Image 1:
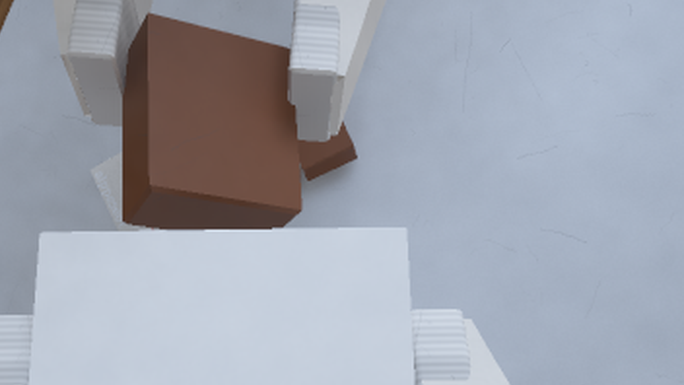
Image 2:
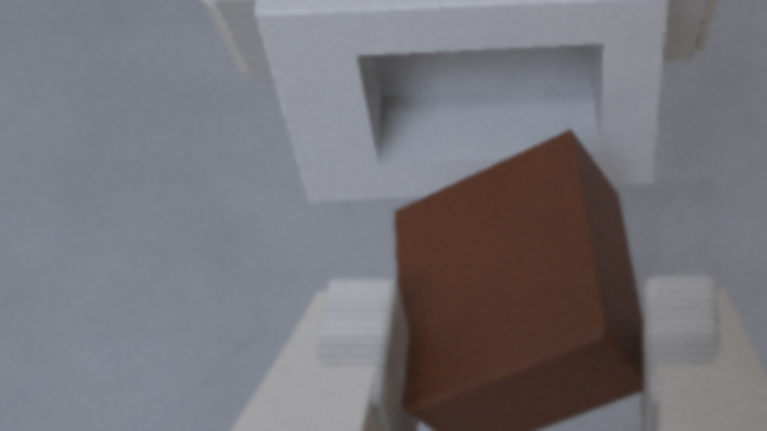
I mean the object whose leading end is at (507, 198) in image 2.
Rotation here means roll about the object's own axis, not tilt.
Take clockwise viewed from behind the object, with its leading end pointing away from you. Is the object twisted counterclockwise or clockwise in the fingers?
Counterclockwise
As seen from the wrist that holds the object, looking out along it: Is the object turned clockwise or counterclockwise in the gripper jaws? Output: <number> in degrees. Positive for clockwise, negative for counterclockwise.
-26
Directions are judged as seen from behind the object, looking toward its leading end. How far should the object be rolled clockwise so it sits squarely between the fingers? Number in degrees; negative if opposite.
26
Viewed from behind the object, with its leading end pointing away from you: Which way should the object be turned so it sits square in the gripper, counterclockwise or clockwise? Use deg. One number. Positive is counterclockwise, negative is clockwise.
-26
